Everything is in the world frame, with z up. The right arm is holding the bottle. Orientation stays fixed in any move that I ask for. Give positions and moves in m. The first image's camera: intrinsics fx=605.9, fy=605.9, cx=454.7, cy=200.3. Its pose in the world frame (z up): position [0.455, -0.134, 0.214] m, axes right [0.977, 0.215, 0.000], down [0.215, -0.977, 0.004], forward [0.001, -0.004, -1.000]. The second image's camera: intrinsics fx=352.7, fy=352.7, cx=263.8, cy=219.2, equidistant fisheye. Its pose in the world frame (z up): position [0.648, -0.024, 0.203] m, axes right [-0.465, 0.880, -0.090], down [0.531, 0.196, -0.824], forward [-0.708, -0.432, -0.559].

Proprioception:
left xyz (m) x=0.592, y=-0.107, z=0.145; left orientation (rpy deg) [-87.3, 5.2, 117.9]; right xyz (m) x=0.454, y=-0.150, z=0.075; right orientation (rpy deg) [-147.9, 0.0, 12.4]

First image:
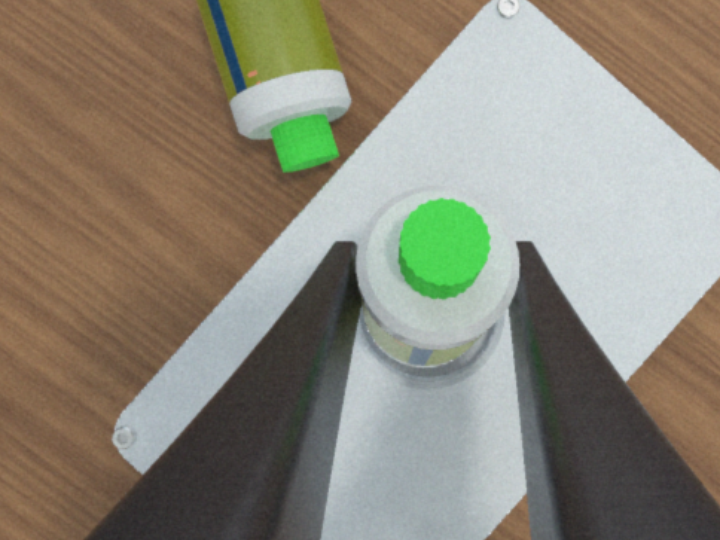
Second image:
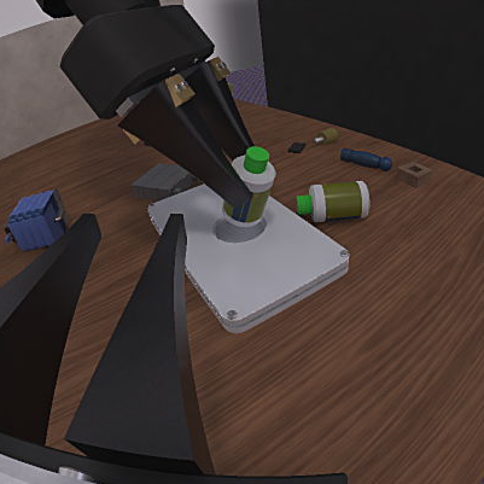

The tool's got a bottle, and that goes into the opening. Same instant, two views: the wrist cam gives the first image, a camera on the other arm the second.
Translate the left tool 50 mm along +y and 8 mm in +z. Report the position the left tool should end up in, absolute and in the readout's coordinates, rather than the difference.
x=0.592, y=-0.057, z=0.153
